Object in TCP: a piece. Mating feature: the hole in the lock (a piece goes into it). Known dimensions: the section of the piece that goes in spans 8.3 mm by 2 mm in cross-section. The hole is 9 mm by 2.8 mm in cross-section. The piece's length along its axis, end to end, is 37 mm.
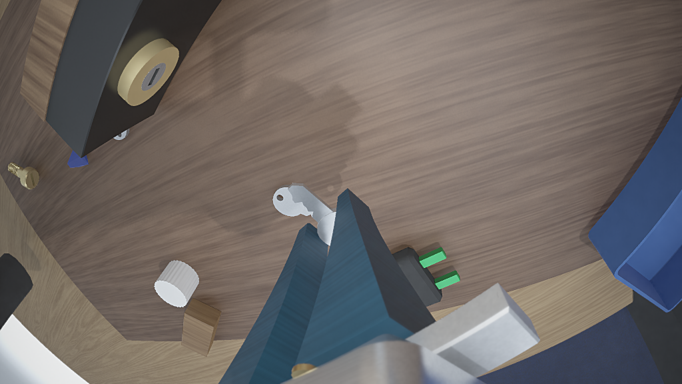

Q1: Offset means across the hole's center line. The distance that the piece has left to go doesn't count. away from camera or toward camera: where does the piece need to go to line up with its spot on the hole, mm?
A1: away from camera, 6.2 mm

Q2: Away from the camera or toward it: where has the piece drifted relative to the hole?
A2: Toward it

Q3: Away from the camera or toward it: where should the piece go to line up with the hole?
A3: Away from it

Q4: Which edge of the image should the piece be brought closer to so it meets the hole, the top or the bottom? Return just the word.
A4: bottom

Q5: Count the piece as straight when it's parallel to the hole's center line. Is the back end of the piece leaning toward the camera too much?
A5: No

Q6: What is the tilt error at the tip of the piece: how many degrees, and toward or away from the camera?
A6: 6.7° toward the camera

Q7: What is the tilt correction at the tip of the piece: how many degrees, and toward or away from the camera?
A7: 6.7° away from the camera
